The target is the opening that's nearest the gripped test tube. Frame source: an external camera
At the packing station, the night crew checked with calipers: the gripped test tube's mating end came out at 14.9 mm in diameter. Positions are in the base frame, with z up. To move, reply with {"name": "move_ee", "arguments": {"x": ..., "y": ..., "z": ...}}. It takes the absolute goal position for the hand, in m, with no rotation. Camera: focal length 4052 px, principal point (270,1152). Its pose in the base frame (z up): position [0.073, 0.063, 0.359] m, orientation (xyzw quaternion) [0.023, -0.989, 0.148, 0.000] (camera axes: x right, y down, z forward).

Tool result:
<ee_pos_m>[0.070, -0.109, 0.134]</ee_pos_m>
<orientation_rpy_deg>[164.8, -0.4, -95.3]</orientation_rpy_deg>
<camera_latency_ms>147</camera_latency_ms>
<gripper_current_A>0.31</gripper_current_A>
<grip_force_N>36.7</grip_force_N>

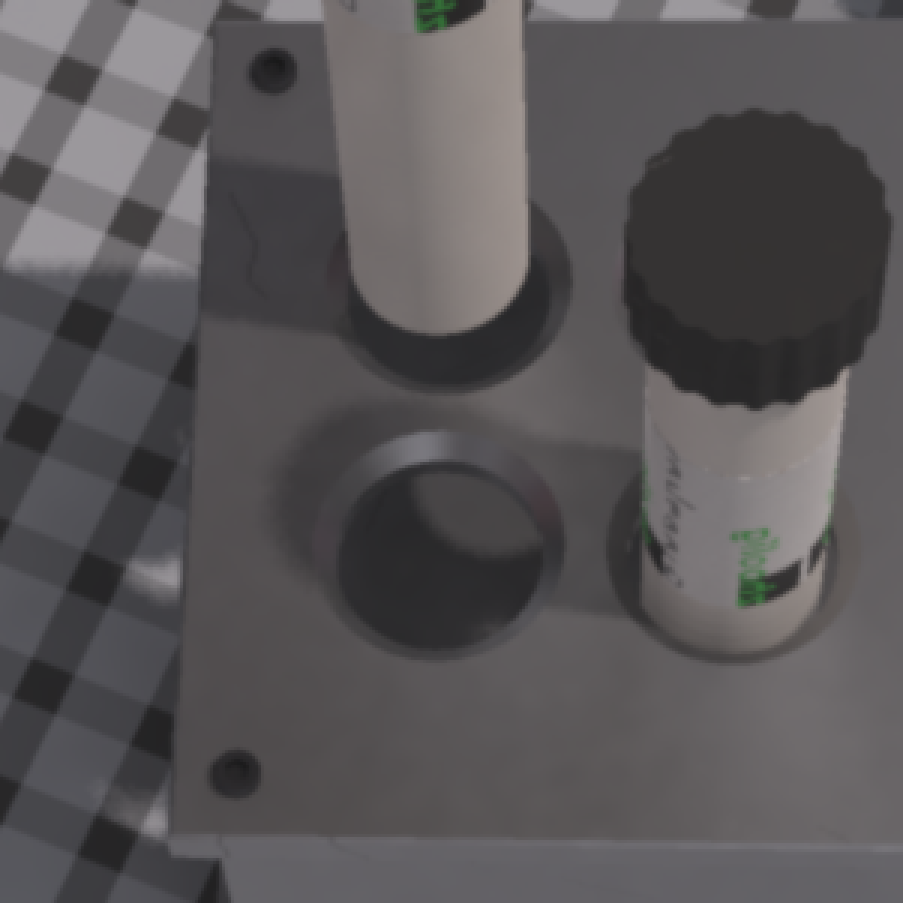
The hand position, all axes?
[0.070, -0.109, 0.134]

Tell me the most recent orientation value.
[164.8, -0.4, -95.3]

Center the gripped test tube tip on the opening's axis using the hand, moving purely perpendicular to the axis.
{"name": "move_ee", "arguments": {"x": 0.069, "y": -0.108, "z": 0.134}}

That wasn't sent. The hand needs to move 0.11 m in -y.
{"name": "move_ee", "arguments": {"x": 0.070, "y": -0.219, "z": 0.134}}
